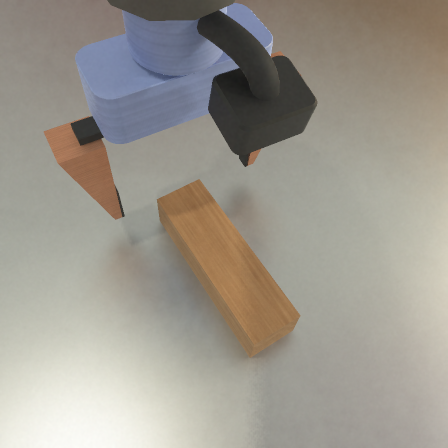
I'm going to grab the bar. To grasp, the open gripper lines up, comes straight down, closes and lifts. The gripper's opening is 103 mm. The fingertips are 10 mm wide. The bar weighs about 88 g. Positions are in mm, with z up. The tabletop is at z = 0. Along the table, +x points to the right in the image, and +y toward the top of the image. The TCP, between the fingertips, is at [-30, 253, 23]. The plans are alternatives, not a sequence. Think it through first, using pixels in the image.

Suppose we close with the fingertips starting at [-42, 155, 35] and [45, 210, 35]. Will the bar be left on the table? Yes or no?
Open fingertips: [158, 298] and [286, 227]
Their height above the table: 35 mm
Way in: clear.
Between the pads: nothing. They close 4 mm short of it.
Answer: Yes

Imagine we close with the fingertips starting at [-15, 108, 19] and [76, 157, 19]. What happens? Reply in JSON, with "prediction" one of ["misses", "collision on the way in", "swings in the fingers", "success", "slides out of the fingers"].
Open fingertips: [198, 378] and [331, 306]
Their height above the table: 19 mm
Way in: clear.
The fingers overlap it by 11 mm from their tips.
Width at the pads: 36 mm
Once gripped, the pads press on it head-on.
Weight: about 88 g
Center of mass: [223, 263], 64 mm horizontally from the middle of where it's gripped
The pads can hold that.
Answer: {"prediction": "success"}

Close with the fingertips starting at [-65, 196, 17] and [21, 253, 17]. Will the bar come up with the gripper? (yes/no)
Open fingertips: [132, 254] and [248, 192]
Their height above the table: 17 mm
Way in: clear.
The fingers overlap it by 13 mm from their tips.
Width at the pads: 36 mm
Once gripped, the pads press on it head-on.
Weight: about 88 g
Center of mass: [223, 263], 41 mm horizontally from the middle of where it's gripped
The pads can hold that.
Answer: yes
